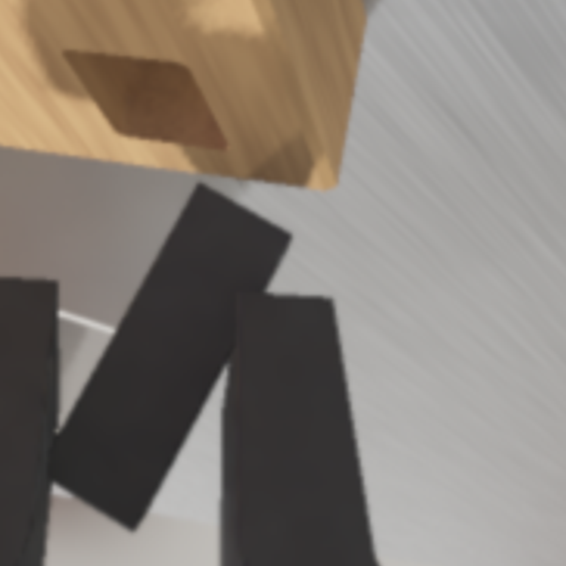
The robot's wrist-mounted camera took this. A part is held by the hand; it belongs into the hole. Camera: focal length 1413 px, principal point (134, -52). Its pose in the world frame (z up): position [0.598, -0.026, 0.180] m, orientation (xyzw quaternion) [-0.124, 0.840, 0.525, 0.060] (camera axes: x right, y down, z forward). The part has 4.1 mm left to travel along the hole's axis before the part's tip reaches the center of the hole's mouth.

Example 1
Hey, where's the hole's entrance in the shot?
(149, 102)

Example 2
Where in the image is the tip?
(245, 217)

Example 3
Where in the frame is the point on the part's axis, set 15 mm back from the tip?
(160, 373)

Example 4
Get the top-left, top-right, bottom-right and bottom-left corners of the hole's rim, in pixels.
(57, 48), (187, 63), (232, 151), (117, 136)

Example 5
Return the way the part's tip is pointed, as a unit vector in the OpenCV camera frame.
[0.50, -0.84, 0.22]

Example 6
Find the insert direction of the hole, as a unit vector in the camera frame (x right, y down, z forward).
[0.23, -0.87, 0.44]

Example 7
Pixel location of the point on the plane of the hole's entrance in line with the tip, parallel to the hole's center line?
(254, 173)

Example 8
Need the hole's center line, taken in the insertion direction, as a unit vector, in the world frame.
[0.00, 0.00, -1.00]

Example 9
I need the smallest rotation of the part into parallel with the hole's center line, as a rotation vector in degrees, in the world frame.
[13, -15, 0]

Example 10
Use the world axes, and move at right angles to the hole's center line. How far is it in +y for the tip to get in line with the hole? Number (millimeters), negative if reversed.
-10.1

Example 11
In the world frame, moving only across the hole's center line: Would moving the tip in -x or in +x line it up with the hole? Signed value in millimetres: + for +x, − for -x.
11.3

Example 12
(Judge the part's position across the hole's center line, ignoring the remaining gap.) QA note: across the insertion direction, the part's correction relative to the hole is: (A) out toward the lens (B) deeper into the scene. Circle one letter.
A

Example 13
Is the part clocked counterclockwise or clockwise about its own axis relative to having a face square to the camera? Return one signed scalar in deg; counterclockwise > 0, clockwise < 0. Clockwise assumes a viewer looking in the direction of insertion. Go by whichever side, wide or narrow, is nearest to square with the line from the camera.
3

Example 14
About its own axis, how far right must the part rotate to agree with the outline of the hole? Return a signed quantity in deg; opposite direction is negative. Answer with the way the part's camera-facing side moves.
-15

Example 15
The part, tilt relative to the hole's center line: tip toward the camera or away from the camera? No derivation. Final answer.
Toward

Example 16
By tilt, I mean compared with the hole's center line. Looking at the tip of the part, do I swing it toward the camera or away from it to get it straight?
Away

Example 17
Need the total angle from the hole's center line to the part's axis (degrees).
20
